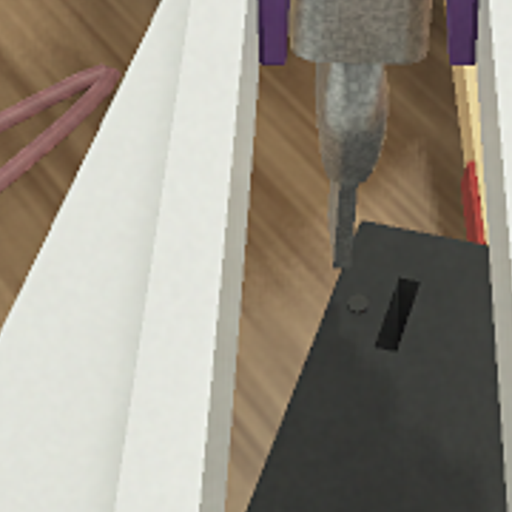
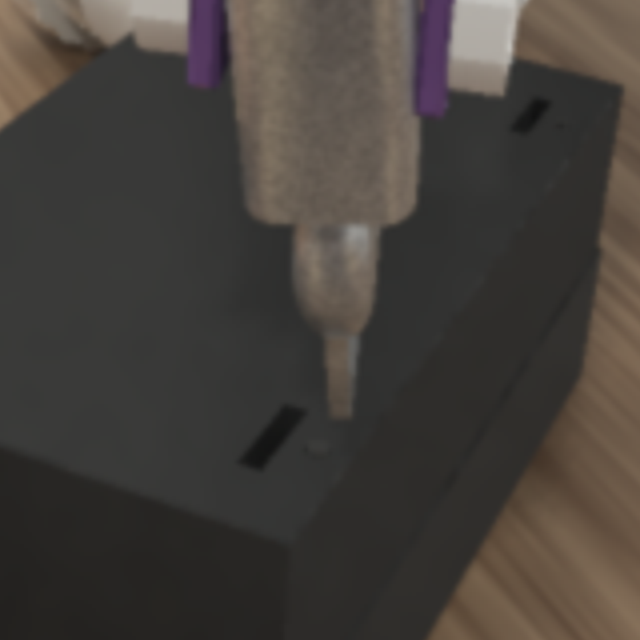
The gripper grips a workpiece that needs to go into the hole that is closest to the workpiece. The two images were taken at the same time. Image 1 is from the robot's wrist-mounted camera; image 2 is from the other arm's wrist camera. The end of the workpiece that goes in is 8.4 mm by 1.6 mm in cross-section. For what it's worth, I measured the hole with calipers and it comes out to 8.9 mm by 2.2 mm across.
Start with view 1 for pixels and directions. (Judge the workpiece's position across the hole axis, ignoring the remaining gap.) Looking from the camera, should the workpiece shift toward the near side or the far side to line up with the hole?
Near side
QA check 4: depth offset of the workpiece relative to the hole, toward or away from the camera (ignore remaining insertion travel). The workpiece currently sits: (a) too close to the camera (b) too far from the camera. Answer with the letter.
b
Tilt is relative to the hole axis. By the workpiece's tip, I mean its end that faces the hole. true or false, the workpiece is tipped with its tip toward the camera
true
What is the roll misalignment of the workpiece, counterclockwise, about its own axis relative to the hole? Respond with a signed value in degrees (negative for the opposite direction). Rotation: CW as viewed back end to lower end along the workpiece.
+20
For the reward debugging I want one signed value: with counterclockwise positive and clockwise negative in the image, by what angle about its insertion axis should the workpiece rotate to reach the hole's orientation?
-20°
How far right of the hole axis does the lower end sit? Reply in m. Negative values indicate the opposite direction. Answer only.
-0.0055
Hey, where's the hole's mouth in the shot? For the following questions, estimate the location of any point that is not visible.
(397, 314)
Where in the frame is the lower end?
(338, 243)
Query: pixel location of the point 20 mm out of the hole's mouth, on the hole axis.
(399, 158)
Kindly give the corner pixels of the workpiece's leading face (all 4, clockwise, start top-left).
(327, 218), (344, 219), (350, 268), (333, 268)
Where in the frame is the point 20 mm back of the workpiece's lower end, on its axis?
(354, 52)
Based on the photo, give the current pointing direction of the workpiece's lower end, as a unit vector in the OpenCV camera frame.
[-0.08, 0.92, 0.39]
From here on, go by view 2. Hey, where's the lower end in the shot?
(344, 380)
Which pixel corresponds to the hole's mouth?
(273, 436)
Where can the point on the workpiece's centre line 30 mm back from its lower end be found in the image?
(329, 78)
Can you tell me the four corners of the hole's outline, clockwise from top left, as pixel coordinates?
(285, 403), (308, 411), (261, 471), (236, 463)
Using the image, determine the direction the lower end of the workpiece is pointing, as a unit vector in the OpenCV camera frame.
[-0.01, 0.74, 0.67]
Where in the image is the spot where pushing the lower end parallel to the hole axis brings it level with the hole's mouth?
(337, 458)
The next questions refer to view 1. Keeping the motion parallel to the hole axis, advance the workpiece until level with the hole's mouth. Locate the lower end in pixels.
(339, 300)
